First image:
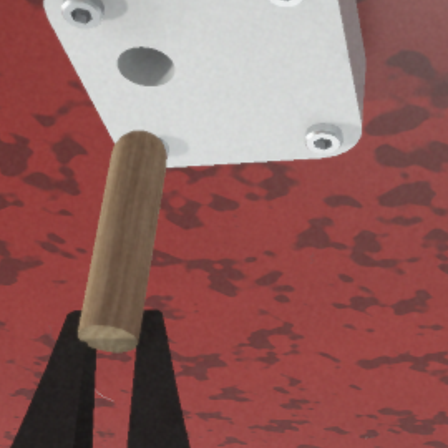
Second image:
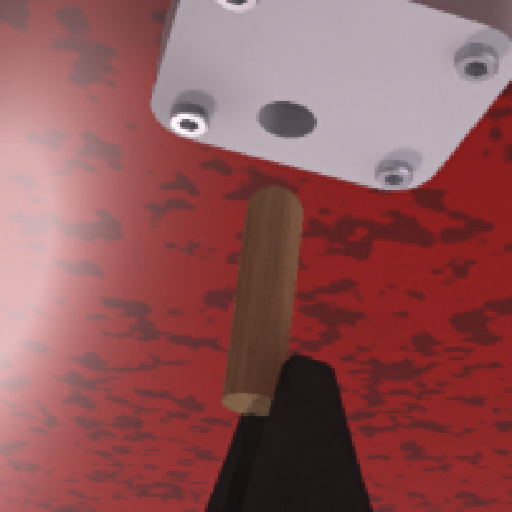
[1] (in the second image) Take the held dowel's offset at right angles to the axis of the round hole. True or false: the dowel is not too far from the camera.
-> True

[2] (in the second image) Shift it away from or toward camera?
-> Away
